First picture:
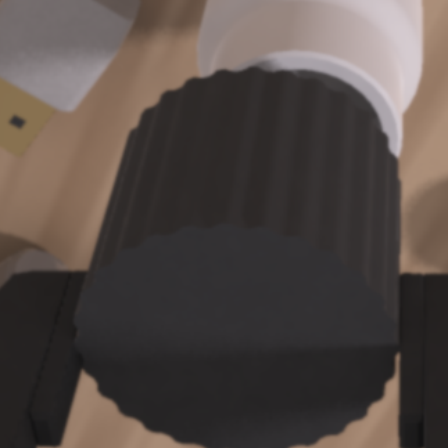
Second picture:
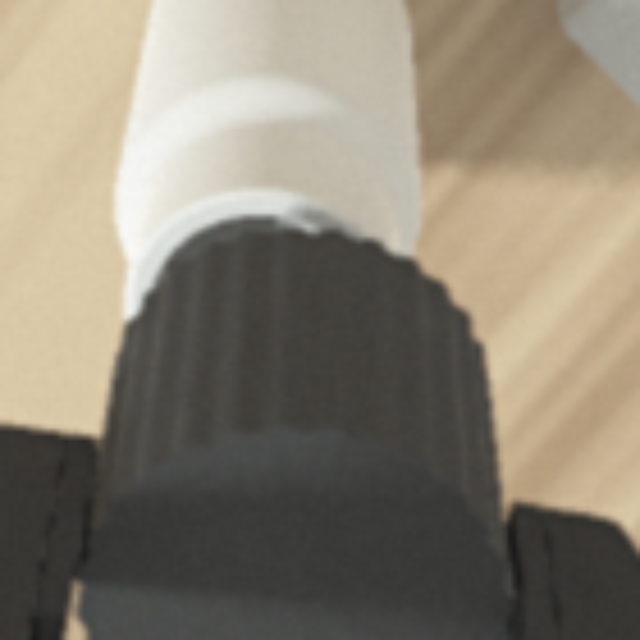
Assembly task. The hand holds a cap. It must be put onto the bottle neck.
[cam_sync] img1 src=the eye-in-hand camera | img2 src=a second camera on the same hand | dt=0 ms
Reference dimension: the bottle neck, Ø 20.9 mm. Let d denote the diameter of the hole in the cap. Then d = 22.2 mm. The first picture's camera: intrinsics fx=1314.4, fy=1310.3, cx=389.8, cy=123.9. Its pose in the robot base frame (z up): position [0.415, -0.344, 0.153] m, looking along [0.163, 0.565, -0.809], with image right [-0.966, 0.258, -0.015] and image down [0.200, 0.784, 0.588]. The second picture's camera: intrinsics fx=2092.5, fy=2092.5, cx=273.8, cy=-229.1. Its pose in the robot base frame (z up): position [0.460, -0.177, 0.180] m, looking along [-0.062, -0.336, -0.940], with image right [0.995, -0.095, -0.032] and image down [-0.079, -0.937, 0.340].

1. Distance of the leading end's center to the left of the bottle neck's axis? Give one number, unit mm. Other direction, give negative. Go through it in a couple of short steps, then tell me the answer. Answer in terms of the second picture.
Leading end at [300, 389], bottle neck at [261, 312]
Gap along the axis ≈ 8.0 mm
Pushed straight on, it lands at [303, 324]
Its miss has a component of 41.7 px right
Scale that way ≈ 13.19 px/mm
Offset = 41.7 / 13.19 = 3.2 mm
Final answer: -3.2
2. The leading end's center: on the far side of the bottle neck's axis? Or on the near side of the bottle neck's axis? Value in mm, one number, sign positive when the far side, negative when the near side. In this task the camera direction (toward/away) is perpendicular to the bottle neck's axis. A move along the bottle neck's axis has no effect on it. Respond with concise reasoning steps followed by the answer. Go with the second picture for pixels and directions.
The second picture: leading end at [300, 389], bottle neck at [261, 312]
The first picture: leading end at [261, 182], bottle neck at [300, 138]
Let g be the gap along the axis, d the offset away from the second picture's camera, and s the offset to the right in the second picture
s ≈ 3.2 mm
In the second picture it looks 5.2 mm out along the axis: 0.57 g + 0.82 d - 0.01 s = 5.2
In the first picture it looks 4.8 mm out along the axis: 0.6 g - 0.77 d + 0.21 s = 4.8
Solving: g = 8.0 mm, d = 0.8 mm
Final answer: 0.8
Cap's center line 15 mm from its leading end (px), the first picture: [245, 288]
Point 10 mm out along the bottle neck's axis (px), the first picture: [293, 199]
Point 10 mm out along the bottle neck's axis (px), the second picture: [256, 394]
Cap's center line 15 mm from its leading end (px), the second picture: [296, 530]
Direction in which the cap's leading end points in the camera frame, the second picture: [0.03, -0.34, 0.94]
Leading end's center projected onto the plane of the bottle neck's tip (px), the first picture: [268, 134]
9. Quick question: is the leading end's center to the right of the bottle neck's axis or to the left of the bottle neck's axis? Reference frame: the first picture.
Left
